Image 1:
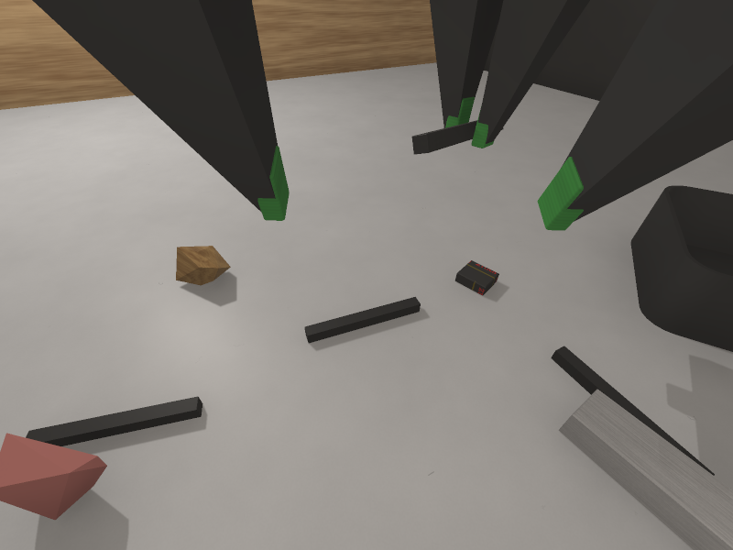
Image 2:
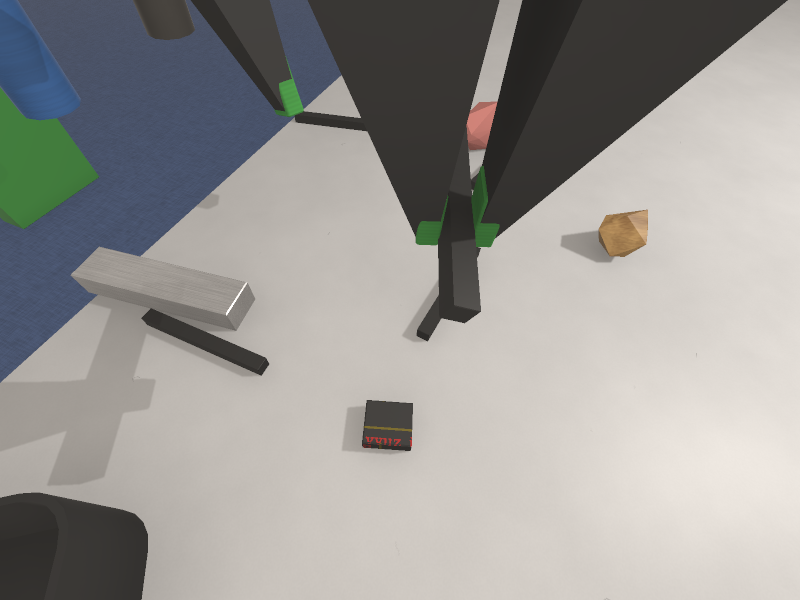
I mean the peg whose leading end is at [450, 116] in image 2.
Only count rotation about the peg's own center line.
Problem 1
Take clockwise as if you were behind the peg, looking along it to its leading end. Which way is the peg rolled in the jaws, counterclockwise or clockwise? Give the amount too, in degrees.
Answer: 20 degrees clockwise
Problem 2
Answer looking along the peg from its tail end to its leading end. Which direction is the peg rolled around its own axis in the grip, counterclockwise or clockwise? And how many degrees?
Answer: 20 degrees clockwise
